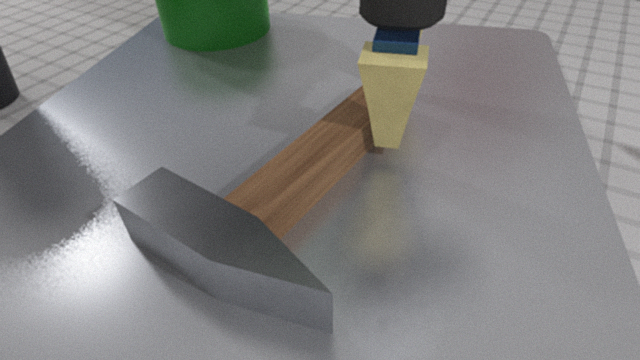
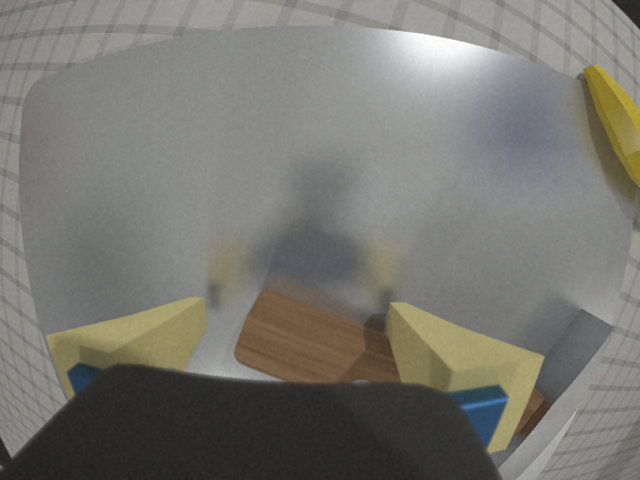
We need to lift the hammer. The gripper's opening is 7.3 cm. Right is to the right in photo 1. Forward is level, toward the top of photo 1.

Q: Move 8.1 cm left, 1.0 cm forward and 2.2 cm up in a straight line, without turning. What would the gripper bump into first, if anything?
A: The hammer
